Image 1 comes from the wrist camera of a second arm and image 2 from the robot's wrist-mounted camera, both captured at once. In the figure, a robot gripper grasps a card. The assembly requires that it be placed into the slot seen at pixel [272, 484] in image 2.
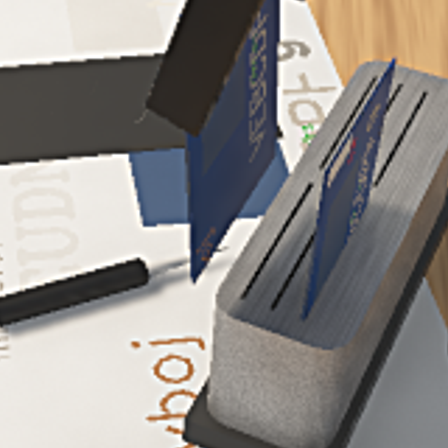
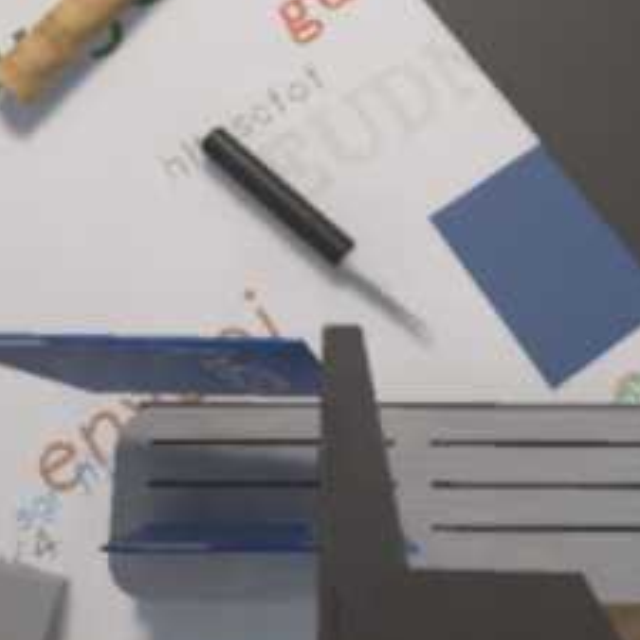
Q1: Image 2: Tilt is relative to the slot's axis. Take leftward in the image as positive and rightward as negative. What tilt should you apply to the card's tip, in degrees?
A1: 5°
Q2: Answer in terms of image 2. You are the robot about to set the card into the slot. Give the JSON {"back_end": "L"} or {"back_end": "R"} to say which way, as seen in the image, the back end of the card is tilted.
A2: {"back_end": "L"}
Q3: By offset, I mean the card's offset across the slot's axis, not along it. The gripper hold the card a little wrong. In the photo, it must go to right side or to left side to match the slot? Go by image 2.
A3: Right side
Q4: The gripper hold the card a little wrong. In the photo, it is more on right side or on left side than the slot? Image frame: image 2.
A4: Left side
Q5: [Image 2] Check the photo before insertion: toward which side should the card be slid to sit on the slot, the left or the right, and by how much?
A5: The right, 11.3 mm
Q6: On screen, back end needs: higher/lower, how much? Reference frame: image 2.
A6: Lower, 2°
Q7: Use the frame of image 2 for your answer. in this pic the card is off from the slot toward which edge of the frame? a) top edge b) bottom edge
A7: a
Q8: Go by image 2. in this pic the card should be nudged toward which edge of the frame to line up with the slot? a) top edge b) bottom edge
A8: b
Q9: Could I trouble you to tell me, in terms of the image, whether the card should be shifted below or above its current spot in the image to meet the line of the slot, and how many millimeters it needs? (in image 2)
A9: Below, 18.6 mm
